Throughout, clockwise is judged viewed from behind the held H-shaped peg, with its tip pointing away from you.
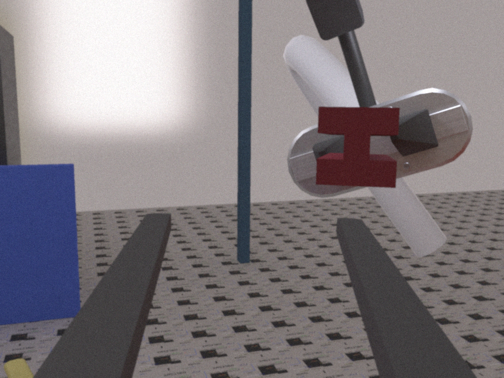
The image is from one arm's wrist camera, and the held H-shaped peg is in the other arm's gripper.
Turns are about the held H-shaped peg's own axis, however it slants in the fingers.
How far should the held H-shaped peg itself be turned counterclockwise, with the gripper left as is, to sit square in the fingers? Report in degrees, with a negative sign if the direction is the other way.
-19.1
